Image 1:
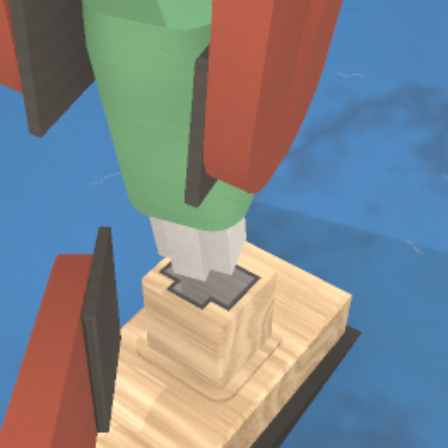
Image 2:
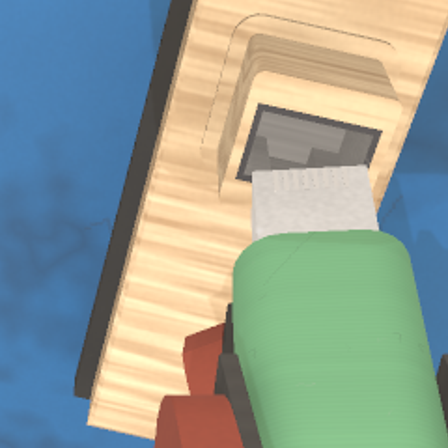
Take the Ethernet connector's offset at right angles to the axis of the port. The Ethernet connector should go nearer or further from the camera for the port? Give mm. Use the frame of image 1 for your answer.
Further, 1.4 mm.
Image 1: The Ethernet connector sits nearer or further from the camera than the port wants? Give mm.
Nearer, 1.4 mm.
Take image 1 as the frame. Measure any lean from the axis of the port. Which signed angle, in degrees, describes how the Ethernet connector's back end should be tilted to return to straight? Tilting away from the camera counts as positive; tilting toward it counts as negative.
+13°
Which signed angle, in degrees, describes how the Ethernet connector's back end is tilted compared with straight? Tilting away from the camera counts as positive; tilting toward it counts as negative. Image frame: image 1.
-13°
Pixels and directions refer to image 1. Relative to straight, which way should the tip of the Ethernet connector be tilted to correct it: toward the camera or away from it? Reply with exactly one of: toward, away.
toward
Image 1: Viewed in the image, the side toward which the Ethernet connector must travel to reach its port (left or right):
Right
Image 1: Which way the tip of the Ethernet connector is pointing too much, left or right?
It points too much to the right.
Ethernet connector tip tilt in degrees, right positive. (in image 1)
4
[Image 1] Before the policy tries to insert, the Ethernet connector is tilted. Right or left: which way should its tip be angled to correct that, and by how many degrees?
Left, 4 degrees
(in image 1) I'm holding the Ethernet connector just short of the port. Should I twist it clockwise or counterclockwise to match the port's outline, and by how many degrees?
Clockwise, 16 degrees.
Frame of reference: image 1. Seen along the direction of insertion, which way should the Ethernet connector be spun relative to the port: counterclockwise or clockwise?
It should be spun clockwise.
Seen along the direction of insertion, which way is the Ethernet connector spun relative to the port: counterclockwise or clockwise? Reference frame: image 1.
It's spun counterclockwise.
